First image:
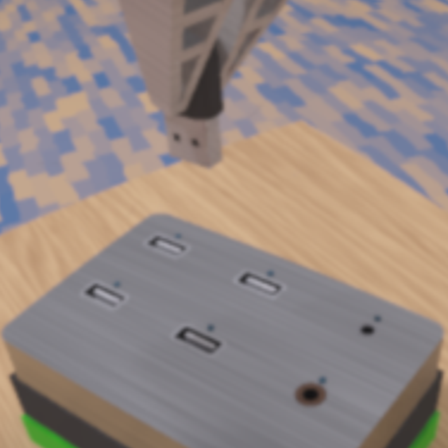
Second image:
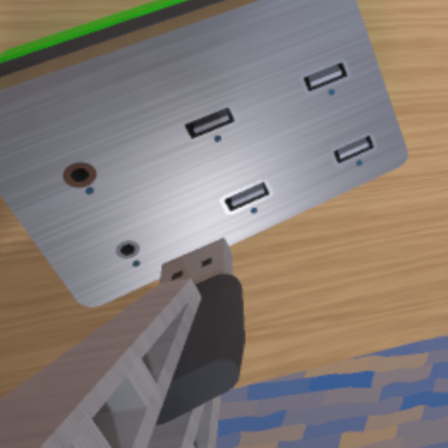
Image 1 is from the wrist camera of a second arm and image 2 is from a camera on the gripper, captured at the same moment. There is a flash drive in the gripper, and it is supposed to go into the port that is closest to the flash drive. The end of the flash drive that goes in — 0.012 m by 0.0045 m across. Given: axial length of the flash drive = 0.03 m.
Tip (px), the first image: [195, 158]
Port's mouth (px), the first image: [198, 340]
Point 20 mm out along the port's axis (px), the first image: [189, 280]
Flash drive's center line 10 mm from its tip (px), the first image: [190, 117]
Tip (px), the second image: [197, 258]
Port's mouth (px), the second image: [210, 123]
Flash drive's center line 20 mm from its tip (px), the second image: [193, 337]
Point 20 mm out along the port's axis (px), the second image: [206, 157]
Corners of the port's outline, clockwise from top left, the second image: [183, 124], [228, 106], [235, 121], [191, 139]
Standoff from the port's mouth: 52.0 mm
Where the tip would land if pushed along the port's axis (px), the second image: [209, 139]
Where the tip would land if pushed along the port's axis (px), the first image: [215, 333]

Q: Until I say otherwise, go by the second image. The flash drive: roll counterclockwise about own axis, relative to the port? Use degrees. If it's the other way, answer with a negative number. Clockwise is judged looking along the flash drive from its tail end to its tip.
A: -3

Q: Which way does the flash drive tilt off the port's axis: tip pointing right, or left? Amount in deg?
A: 1 degree left

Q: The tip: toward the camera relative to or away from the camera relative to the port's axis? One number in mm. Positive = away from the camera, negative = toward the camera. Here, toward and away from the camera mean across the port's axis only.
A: 5.0

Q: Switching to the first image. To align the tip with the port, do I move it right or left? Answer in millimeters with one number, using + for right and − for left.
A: -4.7

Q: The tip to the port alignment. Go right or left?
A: Left
